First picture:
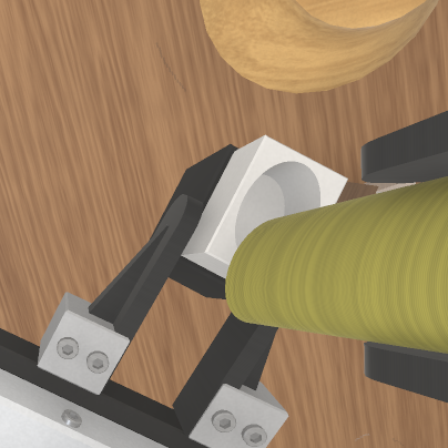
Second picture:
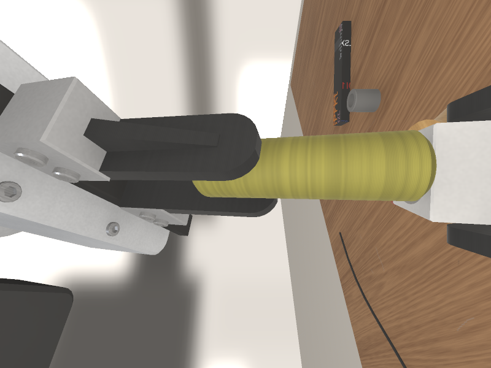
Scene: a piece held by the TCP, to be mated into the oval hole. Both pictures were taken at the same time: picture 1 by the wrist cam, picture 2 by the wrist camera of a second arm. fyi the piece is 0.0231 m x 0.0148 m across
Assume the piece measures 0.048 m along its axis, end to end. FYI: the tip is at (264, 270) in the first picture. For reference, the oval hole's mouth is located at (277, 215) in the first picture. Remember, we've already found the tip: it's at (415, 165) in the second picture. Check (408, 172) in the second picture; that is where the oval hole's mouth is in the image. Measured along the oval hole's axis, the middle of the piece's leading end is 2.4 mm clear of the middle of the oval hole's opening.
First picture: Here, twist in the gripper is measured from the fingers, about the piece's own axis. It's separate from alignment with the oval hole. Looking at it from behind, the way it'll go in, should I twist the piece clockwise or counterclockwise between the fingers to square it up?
counterclockwise

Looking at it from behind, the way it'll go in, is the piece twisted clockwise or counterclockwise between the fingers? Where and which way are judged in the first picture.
clockwise

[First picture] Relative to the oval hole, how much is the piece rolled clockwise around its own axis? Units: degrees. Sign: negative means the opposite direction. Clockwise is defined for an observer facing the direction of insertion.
3

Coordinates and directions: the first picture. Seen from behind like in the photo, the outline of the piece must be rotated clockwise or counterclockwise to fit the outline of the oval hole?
counterclockwise

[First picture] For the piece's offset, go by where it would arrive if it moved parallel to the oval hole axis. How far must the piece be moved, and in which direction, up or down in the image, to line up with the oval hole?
11 mm up

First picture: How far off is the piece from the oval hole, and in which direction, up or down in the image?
11 mm down

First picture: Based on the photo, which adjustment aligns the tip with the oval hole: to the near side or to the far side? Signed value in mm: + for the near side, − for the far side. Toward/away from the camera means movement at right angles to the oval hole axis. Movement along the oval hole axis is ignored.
-6

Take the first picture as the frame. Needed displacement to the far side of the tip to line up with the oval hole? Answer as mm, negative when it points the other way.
6

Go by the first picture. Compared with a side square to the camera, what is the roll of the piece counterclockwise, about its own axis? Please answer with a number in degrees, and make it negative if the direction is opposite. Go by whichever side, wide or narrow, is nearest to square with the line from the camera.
-34
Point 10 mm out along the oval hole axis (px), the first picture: (310, 207)
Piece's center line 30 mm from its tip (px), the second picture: (274, 168)
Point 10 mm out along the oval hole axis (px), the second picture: (366, 172)
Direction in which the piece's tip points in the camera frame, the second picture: [0.95, 0.00, -0.31]
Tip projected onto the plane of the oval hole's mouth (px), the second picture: (429, 165)
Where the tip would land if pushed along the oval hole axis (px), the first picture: (257, 270)

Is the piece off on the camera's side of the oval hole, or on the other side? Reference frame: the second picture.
the camera's side
